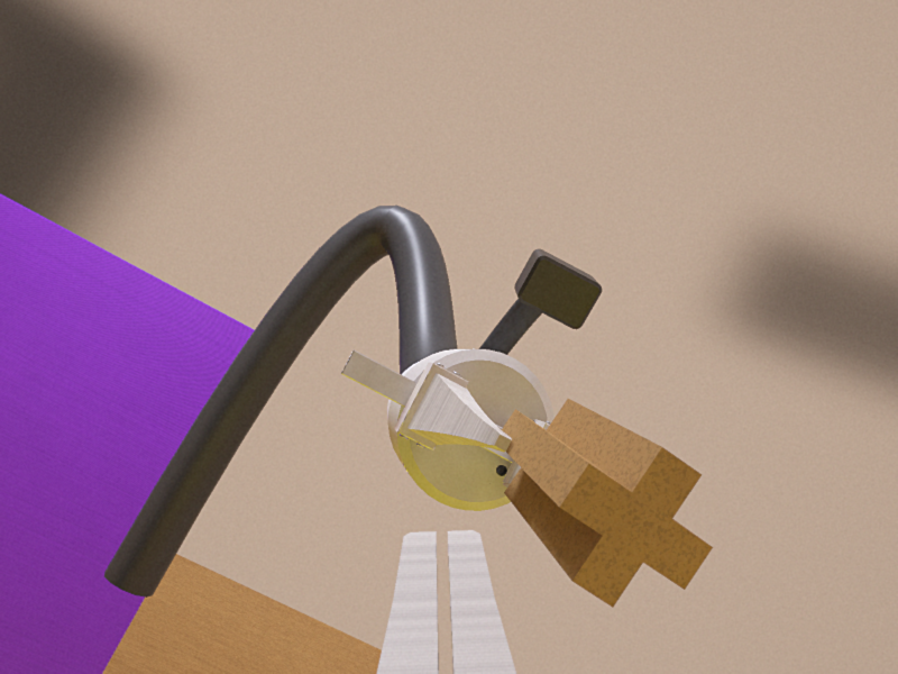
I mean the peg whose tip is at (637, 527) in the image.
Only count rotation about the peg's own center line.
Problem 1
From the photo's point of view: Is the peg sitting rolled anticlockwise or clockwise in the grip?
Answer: clockwise
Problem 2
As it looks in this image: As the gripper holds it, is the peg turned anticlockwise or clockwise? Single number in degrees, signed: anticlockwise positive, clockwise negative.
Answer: -6.1
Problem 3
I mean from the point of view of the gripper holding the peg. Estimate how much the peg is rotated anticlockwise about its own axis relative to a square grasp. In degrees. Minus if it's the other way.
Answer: 6.1
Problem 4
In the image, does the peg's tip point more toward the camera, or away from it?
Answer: toward
